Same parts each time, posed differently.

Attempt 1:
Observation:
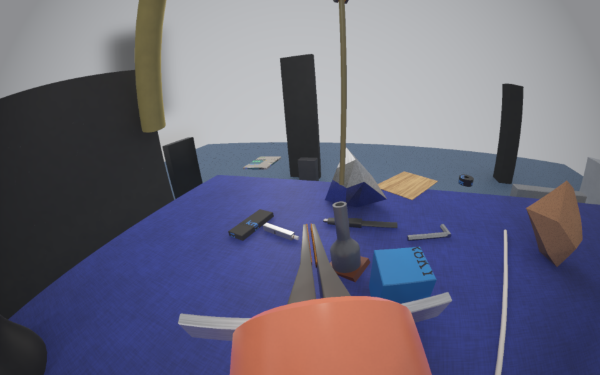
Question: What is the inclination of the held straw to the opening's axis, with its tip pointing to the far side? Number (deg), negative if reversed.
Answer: 7.3

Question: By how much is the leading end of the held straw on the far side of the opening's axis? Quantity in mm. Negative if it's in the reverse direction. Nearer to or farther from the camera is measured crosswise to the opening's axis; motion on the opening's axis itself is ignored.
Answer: -0.2
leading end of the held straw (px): (341, 184)
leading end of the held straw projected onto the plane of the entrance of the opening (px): (344, 203)

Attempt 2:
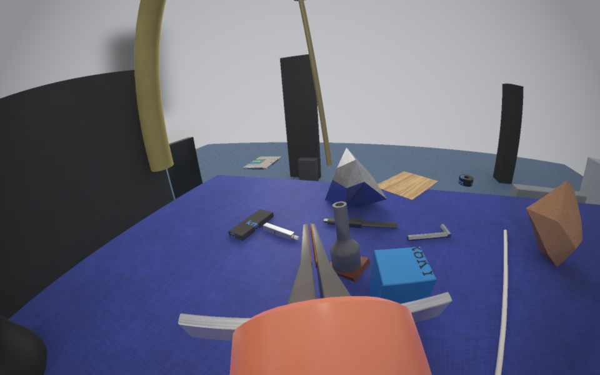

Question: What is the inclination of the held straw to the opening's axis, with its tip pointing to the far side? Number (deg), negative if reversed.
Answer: 1.3

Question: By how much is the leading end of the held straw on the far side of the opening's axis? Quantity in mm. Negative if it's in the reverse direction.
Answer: 5.8
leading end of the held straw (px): (329, 165)
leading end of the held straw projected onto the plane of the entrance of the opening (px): (334, 202)

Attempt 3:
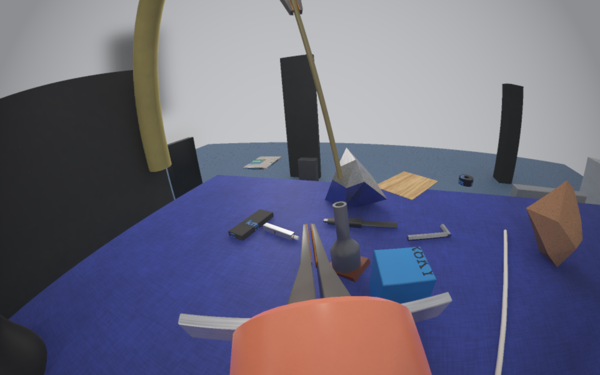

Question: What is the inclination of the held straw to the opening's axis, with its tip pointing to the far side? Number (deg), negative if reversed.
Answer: 1.5

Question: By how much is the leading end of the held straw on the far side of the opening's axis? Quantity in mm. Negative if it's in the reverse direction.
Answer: 6.2
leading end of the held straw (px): (340, 178)
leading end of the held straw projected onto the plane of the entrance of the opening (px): (343, 200)

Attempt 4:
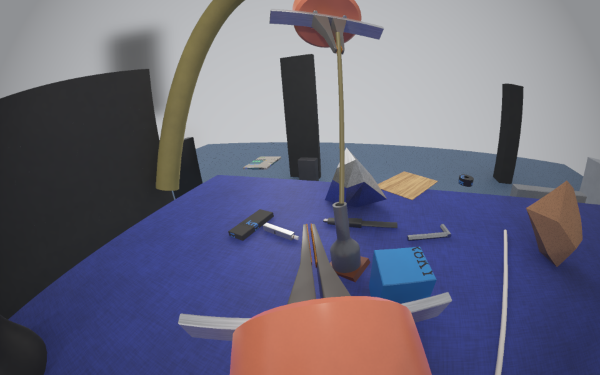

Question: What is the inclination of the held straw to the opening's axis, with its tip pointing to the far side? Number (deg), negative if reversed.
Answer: -20.0

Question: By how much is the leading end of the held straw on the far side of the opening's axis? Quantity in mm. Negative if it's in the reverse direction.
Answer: -0.2
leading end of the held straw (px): (341, 203)
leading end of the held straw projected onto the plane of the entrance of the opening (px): (341, 204)

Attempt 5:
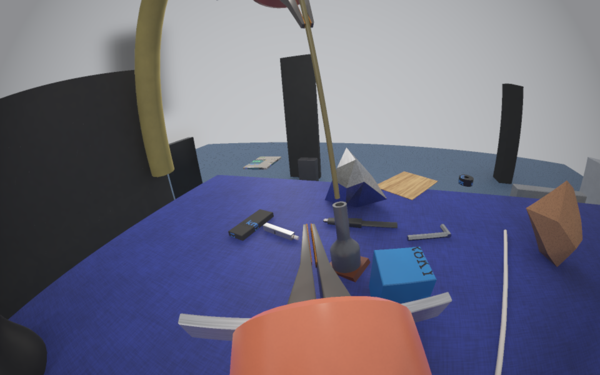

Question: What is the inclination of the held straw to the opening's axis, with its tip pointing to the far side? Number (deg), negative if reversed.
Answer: 0.1

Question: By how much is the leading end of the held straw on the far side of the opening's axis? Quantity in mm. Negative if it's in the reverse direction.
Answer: 0.8
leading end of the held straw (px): (337, 198)
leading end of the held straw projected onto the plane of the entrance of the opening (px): (338, 204)

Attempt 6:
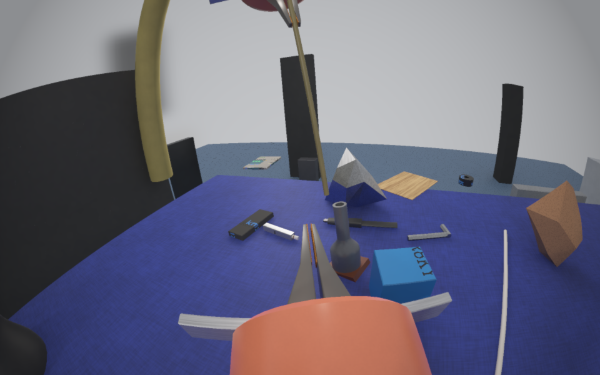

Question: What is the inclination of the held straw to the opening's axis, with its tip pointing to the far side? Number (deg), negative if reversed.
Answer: -2.5
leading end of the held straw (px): (326, 194)
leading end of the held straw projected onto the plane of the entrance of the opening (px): (328, 206)

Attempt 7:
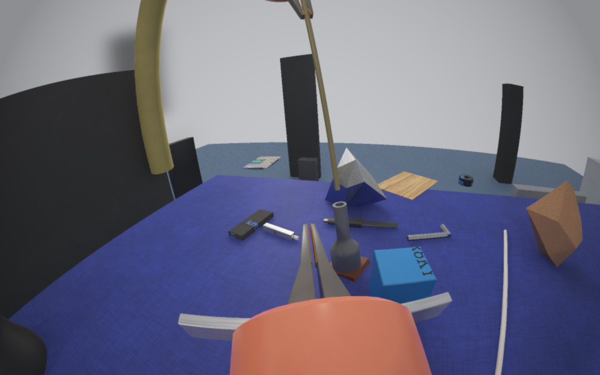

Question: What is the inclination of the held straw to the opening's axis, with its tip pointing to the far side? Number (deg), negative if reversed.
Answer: 0.0

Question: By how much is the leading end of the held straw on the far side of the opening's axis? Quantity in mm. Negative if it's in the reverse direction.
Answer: 0.0
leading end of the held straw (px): (337, 189)
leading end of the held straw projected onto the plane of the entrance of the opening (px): (339, 204)

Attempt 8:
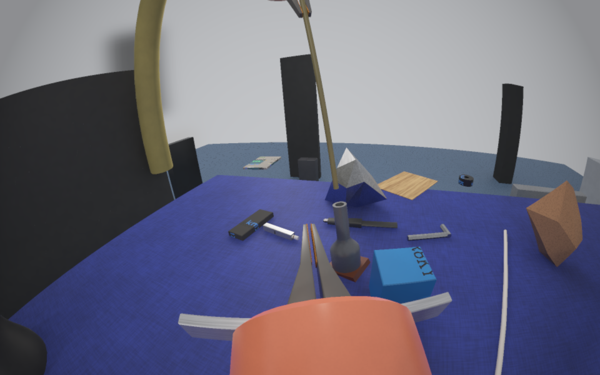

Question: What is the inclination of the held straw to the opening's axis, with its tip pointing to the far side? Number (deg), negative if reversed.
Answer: -0.1

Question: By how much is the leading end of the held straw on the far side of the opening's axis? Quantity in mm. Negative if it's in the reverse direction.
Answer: -0.9
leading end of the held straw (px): (336, 188)
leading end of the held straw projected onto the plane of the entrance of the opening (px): (338, 205)
